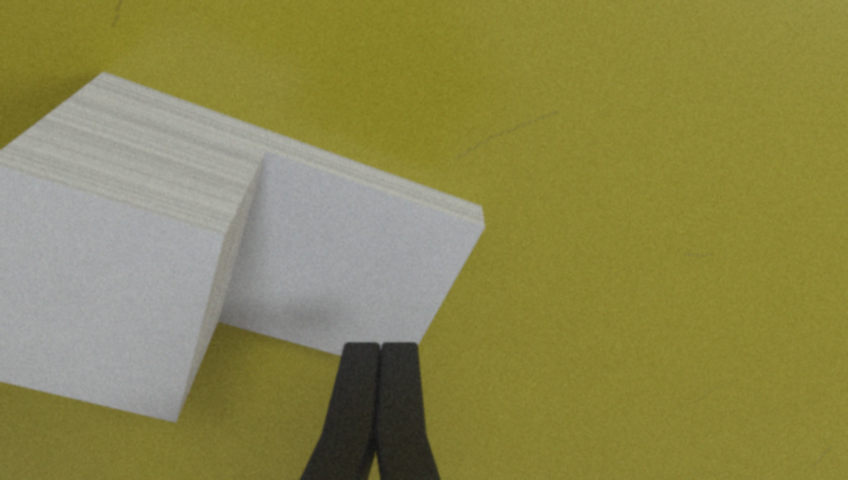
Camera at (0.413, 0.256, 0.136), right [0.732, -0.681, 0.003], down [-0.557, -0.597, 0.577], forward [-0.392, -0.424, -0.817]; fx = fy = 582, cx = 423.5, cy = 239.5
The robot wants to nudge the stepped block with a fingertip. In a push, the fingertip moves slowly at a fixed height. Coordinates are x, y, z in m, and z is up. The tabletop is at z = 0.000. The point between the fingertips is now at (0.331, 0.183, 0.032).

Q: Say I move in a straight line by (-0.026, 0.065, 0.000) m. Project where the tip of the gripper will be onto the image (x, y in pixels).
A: (94, 263)

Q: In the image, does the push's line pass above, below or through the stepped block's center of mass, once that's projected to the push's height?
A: Through it

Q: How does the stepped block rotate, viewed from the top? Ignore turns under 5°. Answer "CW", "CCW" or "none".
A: none

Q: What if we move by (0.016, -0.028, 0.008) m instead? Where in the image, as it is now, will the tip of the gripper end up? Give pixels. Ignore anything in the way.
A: (501, 405)

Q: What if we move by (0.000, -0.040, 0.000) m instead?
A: (481, 429)
